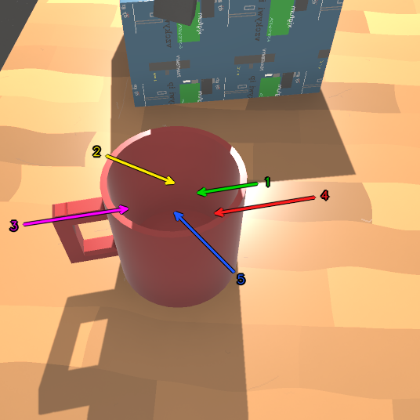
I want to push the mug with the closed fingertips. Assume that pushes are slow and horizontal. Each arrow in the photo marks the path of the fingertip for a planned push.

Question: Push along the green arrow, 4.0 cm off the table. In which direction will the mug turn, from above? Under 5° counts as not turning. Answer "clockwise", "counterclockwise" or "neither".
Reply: counterclockwise

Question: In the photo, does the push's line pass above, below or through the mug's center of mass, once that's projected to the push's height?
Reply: Above it

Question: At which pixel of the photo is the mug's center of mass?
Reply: (166, 227)

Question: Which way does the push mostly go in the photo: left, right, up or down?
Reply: left

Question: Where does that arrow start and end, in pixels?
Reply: From (256, 183) to (198, 192)
